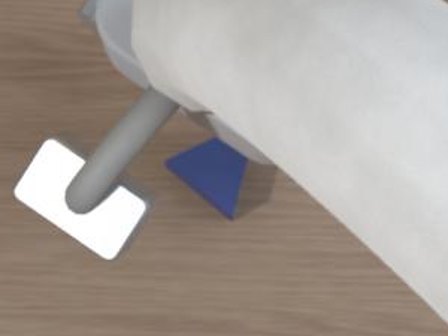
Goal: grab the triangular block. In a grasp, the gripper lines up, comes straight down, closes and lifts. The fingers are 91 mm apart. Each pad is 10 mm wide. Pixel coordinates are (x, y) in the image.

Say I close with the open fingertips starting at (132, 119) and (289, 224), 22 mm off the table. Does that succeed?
Yes.
